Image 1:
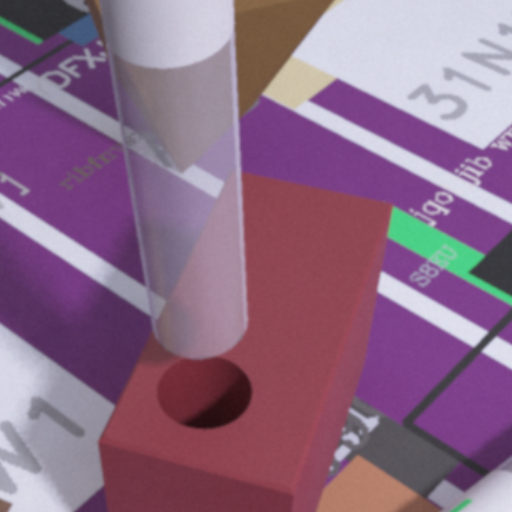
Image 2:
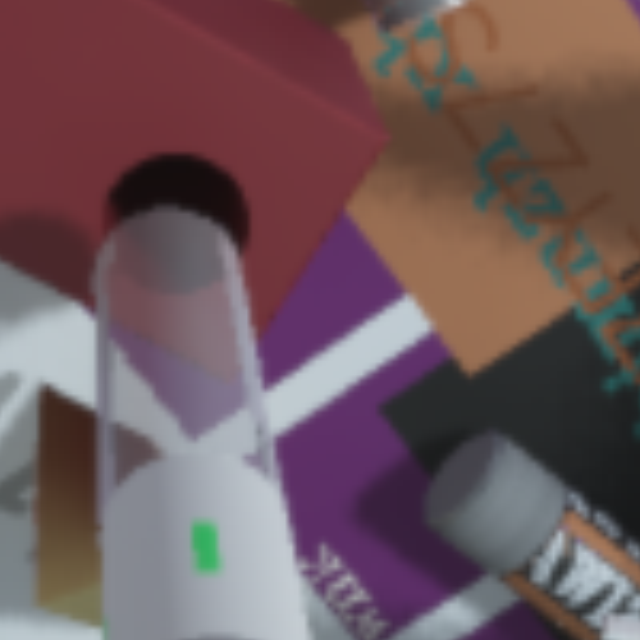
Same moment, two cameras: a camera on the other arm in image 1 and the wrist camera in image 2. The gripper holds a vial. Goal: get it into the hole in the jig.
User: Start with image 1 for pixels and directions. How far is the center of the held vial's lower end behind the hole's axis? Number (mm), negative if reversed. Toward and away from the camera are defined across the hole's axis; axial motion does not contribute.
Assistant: 1.1
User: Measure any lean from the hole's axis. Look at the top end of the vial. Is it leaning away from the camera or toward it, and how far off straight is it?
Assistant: Toward the camera, 2 degrees
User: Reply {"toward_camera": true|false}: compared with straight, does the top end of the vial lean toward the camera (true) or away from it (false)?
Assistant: {"toward_camera": true}
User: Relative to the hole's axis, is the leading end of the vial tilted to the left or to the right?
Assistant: Right
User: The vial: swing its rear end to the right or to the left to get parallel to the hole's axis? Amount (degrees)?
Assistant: Right, 4 degrees
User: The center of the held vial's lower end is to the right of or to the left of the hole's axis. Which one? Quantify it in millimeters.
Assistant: Left, 0.6 mm
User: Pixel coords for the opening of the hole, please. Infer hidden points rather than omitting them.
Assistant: (204, 391)
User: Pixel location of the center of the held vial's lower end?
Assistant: (200, 325)
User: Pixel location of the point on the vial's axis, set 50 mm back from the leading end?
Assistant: (171, 46)
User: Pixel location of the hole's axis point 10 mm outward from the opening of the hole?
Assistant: (204, 351)
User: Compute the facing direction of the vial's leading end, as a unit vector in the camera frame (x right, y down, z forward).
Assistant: [0.07, 0.53, 0.84]
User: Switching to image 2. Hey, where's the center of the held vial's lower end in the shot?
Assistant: (166, 273)
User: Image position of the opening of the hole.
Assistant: (175, 224)
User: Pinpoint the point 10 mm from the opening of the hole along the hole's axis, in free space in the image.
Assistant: (177, 254)
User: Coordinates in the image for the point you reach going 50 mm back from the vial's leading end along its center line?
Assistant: (193, 518)
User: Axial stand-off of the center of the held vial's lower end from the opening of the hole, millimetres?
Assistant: 15.0 mm
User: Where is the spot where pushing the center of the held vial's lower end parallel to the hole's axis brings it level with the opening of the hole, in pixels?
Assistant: (165, 227)
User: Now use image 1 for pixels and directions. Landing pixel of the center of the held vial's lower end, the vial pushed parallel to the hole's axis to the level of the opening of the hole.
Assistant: (201, 386)
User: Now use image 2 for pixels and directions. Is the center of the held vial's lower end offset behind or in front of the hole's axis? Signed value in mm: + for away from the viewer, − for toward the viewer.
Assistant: 0.3
